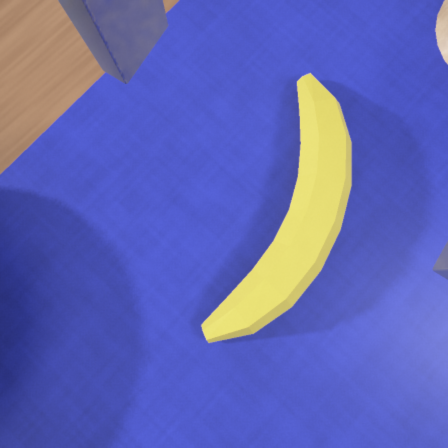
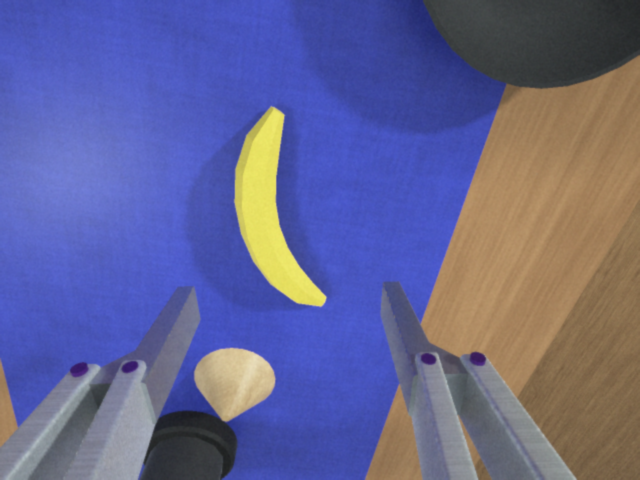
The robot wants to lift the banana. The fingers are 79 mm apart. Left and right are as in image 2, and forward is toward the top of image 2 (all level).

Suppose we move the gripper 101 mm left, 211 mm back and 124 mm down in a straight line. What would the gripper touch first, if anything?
The wooden cone
